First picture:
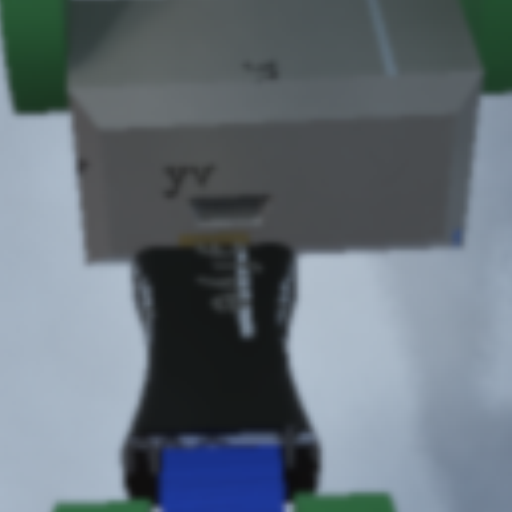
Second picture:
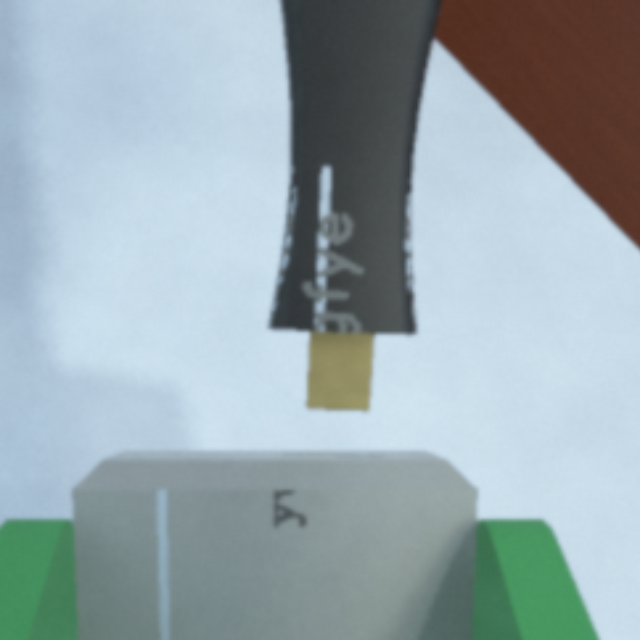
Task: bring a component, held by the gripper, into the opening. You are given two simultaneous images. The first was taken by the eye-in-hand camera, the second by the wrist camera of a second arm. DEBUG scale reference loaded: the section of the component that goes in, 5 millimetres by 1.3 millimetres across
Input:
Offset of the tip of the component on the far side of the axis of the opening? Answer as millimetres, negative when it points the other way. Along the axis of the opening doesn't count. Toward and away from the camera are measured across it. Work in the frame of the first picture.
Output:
+0.2
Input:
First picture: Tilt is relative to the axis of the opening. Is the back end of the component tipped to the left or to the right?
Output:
left
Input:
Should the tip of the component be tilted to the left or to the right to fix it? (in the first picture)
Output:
The tip should be tilted to the left.
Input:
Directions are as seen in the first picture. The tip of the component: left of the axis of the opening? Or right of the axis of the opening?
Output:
left
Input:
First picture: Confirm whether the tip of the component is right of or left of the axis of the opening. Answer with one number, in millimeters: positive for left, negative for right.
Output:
+1.4
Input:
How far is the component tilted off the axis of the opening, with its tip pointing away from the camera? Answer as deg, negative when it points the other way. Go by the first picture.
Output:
+6.8
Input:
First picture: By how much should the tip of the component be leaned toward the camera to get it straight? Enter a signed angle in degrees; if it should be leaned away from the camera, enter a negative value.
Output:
6.8°
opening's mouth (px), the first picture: [229, 210]
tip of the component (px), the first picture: [213, 241]
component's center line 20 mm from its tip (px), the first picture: [218, 387]
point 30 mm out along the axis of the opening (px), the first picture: [260, 482]
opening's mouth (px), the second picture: [319, 453]
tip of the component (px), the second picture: [337, 409]
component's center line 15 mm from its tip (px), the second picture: [348, 203]
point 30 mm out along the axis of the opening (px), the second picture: [323, 34]
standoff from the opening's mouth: 3.4 mm
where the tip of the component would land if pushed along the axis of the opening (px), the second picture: [336, 453]
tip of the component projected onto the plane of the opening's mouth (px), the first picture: [211, 215]
